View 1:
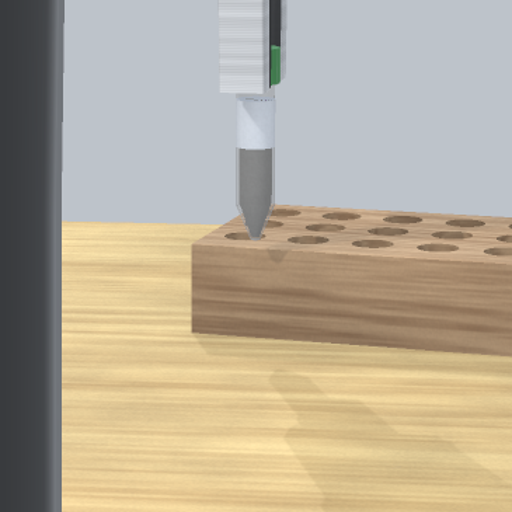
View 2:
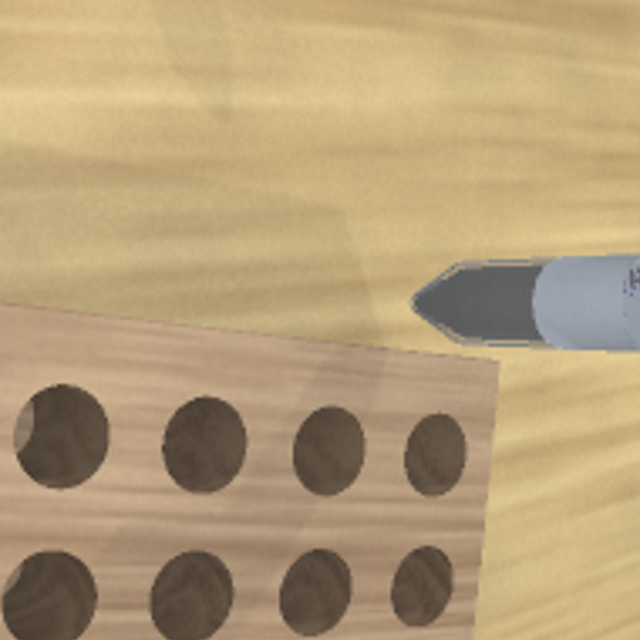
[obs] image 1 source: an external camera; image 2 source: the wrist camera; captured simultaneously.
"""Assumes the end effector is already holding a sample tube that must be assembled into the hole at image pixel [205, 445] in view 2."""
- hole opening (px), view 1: [372, 243]
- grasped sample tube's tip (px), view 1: [255, 239]
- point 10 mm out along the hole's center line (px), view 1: [373, 207]
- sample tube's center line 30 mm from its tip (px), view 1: [255, 128]
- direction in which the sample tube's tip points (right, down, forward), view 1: [0.00, 0.96, 0.27]
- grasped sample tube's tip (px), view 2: [417, 303]
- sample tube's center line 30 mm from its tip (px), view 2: [595, 303]
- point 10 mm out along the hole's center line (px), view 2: [252, 455]
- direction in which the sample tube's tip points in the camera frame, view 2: [-0.58, 0.00, 0.81]
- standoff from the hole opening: 3.4 mm
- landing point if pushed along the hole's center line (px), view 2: [399, 303]
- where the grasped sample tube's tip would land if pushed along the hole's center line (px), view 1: [255, 251]
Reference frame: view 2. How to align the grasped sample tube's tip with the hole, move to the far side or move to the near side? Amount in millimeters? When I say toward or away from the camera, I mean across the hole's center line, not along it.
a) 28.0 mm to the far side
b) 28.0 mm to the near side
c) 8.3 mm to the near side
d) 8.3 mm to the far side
b
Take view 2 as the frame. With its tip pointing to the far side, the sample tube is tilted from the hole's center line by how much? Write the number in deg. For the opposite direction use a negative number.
0
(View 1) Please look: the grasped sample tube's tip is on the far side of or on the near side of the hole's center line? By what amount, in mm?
near side, 12.0 mm
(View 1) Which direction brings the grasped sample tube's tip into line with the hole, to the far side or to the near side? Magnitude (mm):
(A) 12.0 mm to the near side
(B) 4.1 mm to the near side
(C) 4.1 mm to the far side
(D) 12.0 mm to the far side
D
